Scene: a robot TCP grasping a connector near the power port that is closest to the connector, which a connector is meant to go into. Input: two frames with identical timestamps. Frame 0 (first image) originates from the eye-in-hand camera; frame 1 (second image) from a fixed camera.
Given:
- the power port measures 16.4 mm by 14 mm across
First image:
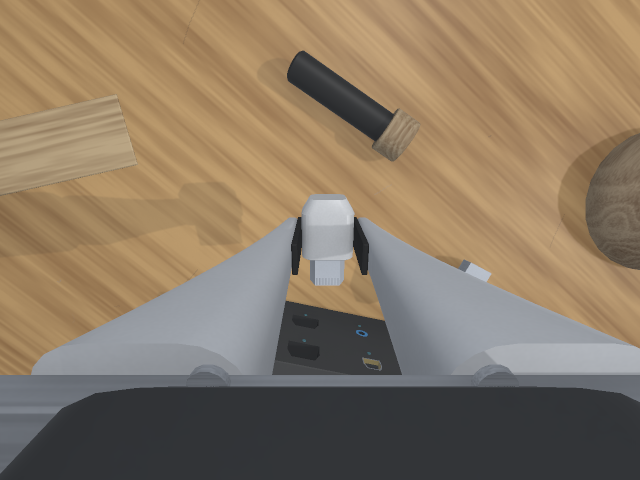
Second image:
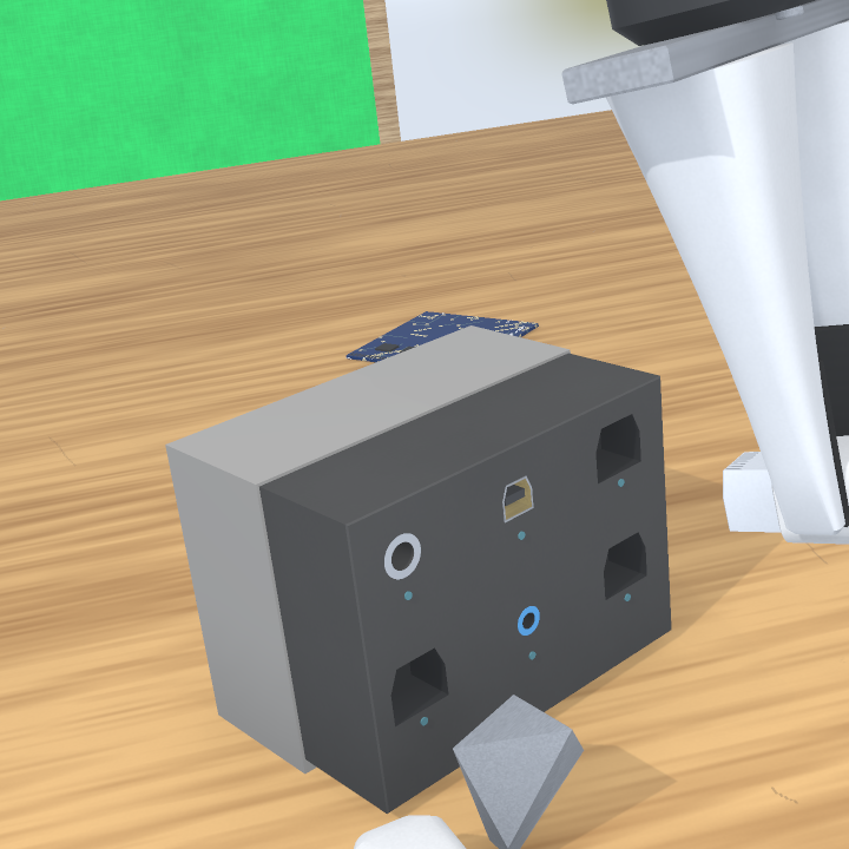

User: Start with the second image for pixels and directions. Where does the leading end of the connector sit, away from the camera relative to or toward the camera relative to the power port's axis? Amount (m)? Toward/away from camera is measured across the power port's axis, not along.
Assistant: Toward, 0.003 m

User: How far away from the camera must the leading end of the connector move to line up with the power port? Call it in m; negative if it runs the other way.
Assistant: 0.003

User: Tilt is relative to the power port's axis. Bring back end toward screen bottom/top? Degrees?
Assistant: Toward screen bottom, 16°

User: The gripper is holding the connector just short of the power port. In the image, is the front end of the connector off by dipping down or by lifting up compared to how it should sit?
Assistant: down

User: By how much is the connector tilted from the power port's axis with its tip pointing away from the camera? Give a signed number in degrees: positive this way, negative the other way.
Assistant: -5
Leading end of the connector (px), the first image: (326,278)
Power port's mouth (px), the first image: (303,350)
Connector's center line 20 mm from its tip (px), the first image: (327,239)
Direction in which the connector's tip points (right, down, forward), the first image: [0.00, 0.95, 0.32]
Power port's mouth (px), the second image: (618,447)
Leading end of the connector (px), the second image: (738,489)
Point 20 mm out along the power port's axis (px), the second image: (682,466)
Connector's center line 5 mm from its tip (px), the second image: (759,489)
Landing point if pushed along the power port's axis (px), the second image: (609,449)
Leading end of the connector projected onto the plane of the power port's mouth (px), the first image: (309,352)
